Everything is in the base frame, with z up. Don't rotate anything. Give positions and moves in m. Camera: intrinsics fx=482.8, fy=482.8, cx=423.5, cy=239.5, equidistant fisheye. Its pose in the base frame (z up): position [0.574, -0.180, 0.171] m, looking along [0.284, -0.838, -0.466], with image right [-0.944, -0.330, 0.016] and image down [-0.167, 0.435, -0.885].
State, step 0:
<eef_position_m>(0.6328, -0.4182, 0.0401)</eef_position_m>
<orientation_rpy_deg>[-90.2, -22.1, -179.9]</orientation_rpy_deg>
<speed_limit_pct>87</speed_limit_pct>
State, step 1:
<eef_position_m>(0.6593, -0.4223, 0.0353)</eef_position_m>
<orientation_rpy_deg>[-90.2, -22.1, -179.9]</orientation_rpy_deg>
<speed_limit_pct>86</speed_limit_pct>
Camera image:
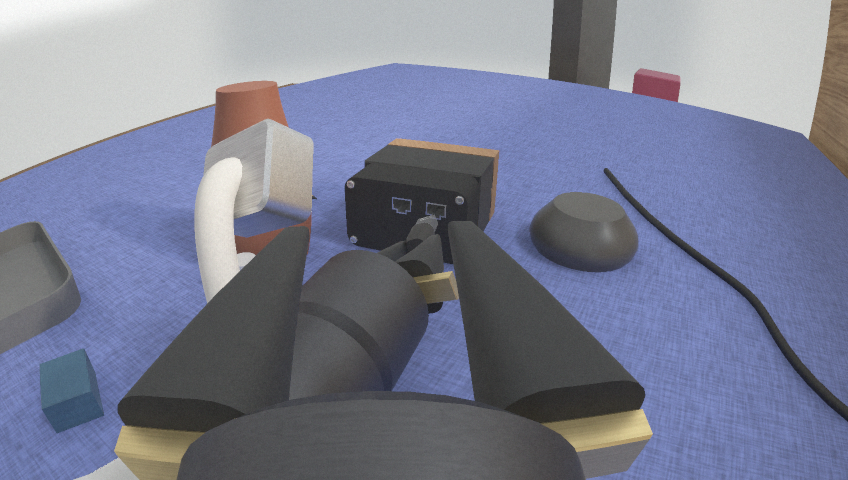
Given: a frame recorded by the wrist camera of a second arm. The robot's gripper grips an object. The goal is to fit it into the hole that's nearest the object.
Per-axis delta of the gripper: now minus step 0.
(0.0265, -0.0041, -0.0048)
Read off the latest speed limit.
86%
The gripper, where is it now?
(0.6593, -0.4223, 0.0353)
